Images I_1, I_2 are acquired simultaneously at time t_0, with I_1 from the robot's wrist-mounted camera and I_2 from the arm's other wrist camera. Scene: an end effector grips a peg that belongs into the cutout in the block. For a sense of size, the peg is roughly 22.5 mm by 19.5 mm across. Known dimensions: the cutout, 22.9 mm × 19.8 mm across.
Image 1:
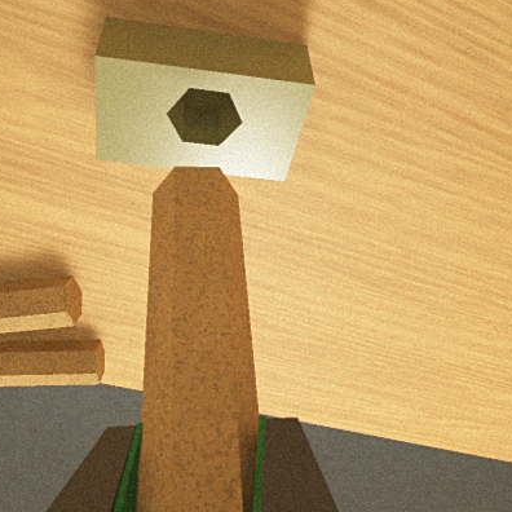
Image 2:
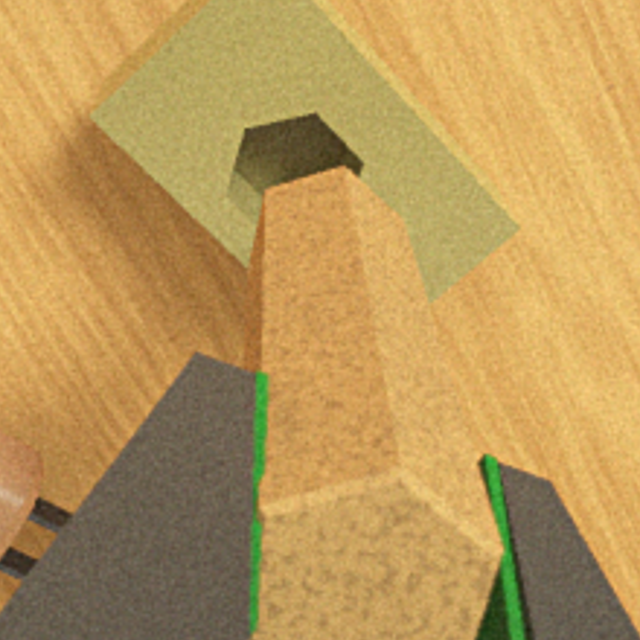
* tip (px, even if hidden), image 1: (195, 192)
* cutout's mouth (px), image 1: (204, 118)
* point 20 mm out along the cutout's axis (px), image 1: (203, 163)
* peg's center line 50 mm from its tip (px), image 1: (199, 365)
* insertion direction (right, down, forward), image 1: [-0.01, -0.72, 0.69]
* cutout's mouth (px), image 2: (294, 179)
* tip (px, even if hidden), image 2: (325, 240)
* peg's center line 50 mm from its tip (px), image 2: (343, 400)
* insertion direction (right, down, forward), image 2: [-0.08, -0.41, 0.91]
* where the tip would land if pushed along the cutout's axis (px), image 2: (313, 175)
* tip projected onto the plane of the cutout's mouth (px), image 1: (198, 124)

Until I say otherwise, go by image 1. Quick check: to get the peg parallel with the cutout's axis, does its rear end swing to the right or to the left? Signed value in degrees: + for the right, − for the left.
-3

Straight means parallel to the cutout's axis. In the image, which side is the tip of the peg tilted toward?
Left

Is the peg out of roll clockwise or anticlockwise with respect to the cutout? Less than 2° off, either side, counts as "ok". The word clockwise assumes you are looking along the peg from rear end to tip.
anticlockwise

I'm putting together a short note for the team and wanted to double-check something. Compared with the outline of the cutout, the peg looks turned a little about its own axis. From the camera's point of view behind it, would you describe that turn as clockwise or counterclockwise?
Counterclockwise

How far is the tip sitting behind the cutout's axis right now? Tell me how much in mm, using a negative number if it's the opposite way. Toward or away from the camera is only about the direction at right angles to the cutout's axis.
2.5

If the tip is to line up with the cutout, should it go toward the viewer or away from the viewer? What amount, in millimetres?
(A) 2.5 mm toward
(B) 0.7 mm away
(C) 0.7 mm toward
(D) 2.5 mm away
A

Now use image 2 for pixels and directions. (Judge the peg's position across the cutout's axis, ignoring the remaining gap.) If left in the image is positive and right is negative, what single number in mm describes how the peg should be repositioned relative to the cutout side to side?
+3.1 mm
